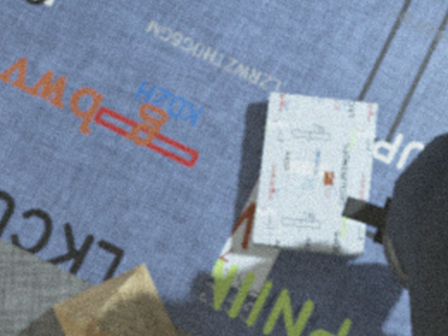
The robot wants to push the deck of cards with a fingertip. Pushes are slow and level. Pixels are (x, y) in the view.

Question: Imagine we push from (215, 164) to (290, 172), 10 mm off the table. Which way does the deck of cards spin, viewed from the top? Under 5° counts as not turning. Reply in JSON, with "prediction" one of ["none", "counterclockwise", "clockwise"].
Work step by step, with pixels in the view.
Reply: In the view, it goes mostly right.
The center of mass is at (315, 175).
The push's line passes through the center of mass.
Pushing right, through the center of mass, slides it with almost no turn.
Answer: {"prediction": "none"}
